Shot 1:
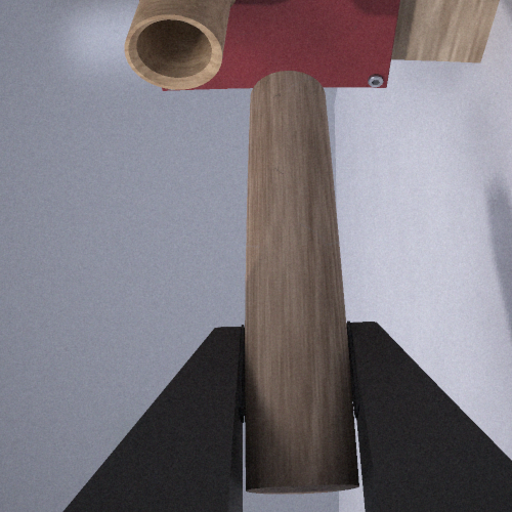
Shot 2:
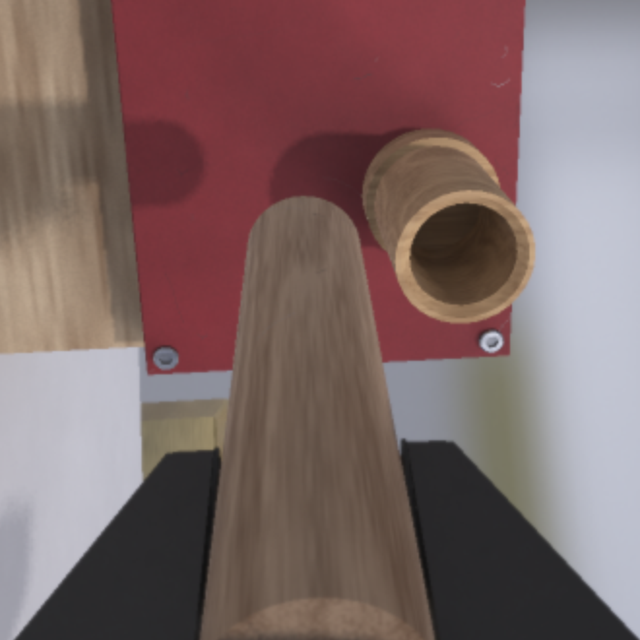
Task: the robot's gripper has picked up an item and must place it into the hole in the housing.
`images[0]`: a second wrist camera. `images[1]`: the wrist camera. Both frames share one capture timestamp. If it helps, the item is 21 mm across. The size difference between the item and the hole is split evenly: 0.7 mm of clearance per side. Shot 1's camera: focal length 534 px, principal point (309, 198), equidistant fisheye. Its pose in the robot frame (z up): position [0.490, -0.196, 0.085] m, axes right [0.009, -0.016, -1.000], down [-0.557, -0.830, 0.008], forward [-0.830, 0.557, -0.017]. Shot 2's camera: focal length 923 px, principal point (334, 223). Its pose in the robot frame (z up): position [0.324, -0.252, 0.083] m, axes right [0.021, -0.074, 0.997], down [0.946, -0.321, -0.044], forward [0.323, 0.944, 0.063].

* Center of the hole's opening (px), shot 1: (172, 54)
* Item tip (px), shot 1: (287, 99)
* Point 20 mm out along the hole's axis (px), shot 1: (161, 104)
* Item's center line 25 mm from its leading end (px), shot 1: (290, 168)
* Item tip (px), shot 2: (303, 249)
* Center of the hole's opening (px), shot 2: (465, 258)
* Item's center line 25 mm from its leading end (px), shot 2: (305, 308)
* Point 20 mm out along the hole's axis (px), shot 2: (488, 297)
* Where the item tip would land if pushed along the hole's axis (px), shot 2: (301, 229)
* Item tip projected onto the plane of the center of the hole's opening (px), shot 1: (288, 71)
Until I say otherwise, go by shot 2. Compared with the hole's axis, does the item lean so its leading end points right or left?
Right
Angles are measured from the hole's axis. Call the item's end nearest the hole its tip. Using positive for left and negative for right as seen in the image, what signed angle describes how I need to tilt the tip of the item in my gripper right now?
2°
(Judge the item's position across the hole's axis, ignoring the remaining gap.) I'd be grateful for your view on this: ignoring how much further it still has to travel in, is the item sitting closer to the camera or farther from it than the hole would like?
closer
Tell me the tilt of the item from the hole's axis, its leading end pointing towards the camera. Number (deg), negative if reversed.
1
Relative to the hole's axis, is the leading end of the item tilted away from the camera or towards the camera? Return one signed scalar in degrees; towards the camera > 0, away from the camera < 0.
1
